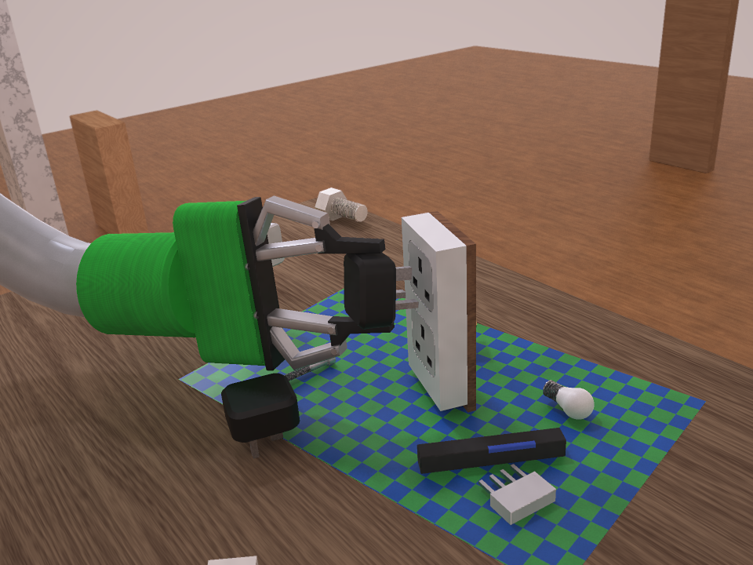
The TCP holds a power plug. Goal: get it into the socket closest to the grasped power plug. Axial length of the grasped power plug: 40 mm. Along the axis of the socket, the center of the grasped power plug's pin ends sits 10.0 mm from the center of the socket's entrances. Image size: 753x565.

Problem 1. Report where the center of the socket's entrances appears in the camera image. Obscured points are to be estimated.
[420, 275]
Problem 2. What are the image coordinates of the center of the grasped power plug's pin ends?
[410, 284]
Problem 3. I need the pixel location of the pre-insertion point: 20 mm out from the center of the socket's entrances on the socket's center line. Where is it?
[391, 281]
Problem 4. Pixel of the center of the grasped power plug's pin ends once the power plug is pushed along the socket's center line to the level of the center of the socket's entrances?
[425, 281]
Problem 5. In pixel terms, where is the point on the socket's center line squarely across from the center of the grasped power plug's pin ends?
[406, 278]
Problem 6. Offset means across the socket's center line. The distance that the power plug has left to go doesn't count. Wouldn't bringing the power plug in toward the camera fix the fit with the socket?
No
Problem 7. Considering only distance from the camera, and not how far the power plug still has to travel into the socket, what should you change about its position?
Move it farther from the camera
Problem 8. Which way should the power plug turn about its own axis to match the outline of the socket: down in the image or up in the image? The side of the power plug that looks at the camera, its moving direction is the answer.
Down
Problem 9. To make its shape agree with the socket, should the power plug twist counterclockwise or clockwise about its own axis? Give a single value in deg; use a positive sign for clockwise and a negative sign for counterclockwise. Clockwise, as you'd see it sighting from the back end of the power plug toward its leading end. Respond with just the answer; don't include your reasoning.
9
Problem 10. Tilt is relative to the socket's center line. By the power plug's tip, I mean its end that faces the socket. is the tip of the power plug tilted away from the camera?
yes
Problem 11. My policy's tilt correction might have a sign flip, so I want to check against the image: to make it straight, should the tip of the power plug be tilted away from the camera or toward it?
The tip should be tilted toward the camera.
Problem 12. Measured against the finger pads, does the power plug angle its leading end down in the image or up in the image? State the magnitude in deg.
7 degrees down
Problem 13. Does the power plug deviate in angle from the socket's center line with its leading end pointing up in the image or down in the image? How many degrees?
6 degrees down
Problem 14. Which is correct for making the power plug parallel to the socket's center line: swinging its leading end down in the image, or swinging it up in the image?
Up
